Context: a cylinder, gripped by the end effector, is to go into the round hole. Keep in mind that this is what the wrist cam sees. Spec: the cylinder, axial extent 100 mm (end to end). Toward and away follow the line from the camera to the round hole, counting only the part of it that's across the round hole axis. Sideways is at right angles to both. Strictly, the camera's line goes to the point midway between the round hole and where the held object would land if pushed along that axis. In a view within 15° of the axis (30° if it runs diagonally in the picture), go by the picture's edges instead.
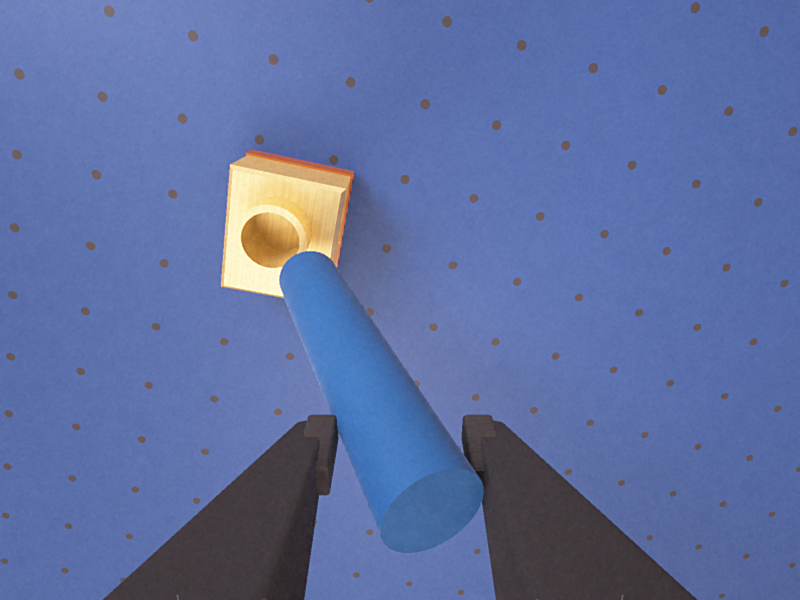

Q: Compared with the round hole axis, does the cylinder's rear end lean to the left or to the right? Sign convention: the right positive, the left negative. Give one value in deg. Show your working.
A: Tip at (308, 278)
50 mm back along its center line: (351, 358)
If it were straight, that would be at (279, 352)
The difference has a component of 67.3 px to the right
At about 3.92 px/mm, that's 67.3 / 3.92 = 17.2 mm
Its rear end leans asin(17.2 / 50) = 20° that way, so its tip points to the left
Answer: 20

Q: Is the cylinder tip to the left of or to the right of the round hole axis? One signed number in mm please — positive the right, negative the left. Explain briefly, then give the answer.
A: Tip at (308, 278), round hole at (270, 240)
Gap along the axis ≈ 10.0 mm
Pushed straight in, it lands at (312, 268)
Its miss has a component of 50.3 px to the right
Scale that way ≈ 2.88 px/mm
Offset = 50.3 / 2.88 = 17.5 mm
Answer: 17.5

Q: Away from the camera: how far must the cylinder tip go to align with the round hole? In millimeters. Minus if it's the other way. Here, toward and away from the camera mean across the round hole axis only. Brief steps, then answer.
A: Tip at (308, 278), round hole at (270, 240)
Gap along the axis ≈ 10.0 mm
Pushed straight in, it lands at (312, 268)
Its miss has a component of 3.6 px further from the camera
Scale that way ≈ 2.61 px/mm
Offset = 3.6 / 2.61 = 1.4 mm
Answer: -1.4

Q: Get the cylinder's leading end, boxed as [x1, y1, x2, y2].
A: [278, 250, 337, 304]

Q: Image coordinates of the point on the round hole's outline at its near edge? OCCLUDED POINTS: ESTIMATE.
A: (283, 216)

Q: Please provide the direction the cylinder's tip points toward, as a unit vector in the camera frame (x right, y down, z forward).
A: [-0.37, -0.45, 0.81]
